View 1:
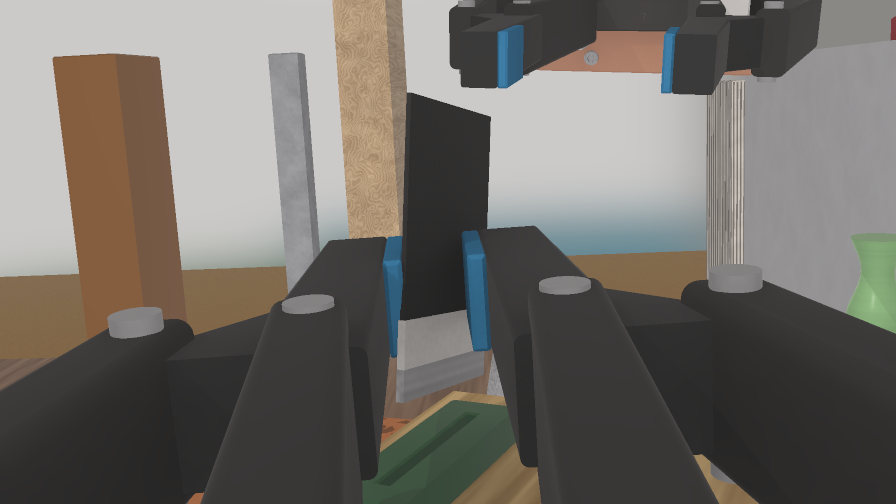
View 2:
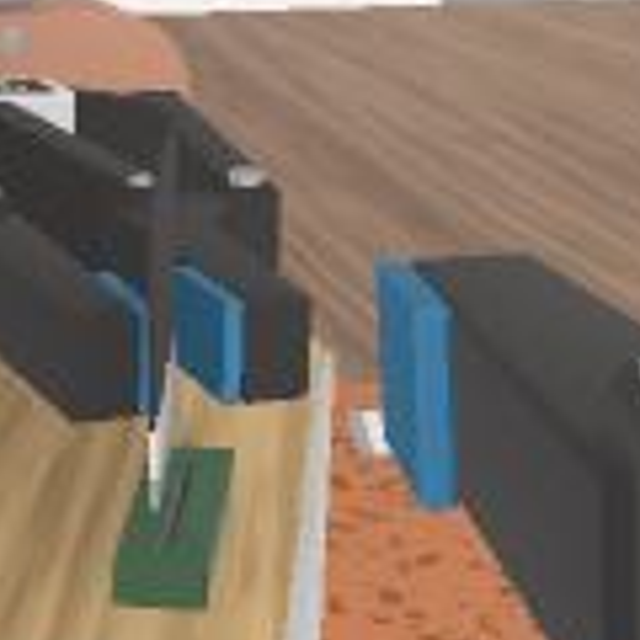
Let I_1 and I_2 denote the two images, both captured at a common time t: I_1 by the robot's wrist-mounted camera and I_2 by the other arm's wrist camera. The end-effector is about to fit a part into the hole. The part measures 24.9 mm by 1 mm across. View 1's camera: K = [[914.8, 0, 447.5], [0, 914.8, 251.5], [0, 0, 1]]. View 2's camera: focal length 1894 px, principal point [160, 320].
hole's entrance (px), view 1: [431, 445]
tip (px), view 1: [443, 387]
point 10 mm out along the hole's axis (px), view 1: [427, 373]
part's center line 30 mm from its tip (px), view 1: [450, 162]
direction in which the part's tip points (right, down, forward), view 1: [-0.03, 1.00, 0.03]
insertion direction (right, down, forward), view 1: [0.05, 0.98, 0.18]
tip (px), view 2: [165, 448]
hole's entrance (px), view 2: [177, 503]
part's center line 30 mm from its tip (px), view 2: [161, 218]
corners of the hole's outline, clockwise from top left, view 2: [183, 460], [197, 460], [172, 551], [156, 550]
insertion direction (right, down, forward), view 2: [-0.02, 0.94, 0.33]
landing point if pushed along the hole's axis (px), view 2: [164, 508]
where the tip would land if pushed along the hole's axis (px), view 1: [446, 442]
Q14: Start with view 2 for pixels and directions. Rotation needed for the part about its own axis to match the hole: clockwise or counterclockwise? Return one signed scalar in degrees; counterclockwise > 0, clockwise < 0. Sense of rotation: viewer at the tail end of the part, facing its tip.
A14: -1
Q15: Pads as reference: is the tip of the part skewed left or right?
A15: right
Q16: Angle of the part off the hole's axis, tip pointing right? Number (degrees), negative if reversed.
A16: 2
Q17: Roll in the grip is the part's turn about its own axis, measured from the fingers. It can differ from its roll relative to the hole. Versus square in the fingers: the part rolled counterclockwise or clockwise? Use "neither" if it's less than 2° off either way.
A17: clockwise
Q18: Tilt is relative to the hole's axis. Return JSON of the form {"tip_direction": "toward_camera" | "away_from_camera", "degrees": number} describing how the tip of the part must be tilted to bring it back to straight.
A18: {"tip_direction": "toward_camera", "degrees": 9}
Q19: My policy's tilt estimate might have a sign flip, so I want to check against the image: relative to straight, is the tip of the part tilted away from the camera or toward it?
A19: The tip is tilted away from the camera.
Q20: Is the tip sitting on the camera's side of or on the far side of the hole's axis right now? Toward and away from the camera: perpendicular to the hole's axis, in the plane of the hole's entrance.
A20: camera's side
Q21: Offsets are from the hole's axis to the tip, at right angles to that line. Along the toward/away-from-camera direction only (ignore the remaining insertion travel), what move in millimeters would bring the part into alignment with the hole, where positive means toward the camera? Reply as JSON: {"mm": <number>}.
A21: {"mm": -1.5}
